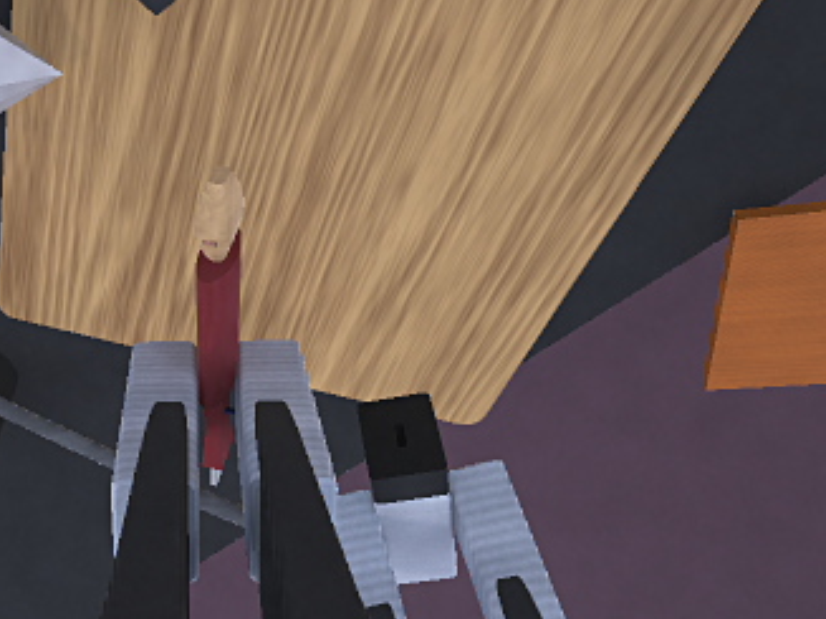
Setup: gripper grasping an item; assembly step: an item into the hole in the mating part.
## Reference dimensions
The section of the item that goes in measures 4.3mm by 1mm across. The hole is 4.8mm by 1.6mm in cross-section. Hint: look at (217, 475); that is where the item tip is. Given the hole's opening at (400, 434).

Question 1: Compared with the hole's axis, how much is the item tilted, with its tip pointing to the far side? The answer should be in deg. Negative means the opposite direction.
-1
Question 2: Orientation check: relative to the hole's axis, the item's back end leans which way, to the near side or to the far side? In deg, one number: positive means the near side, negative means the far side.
-1
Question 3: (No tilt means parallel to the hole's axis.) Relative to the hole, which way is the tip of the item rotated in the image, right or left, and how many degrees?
Left, 14 degrees
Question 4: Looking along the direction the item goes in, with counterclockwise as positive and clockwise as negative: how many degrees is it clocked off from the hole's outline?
-17°
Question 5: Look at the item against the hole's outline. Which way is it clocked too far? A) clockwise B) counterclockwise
A
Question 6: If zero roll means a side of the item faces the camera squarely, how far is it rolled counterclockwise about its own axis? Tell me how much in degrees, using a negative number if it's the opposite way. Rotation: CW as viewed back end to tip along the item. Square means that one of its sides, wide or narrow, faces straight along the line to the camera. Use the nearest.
-16
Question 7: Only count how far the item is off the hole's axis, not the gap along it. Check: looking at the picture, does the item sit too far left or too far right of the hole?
Too far left
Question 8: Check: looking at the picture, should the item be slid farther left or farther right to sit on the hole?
Farther right
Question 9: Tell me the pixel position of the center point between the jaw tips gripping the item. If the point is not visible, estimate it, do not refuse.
(216, 381)
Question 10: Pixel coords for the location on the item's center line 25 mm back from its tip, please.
(218, 372)
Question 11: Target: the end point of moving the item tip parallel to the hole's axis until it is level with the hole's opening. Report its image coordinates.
(219, 480)
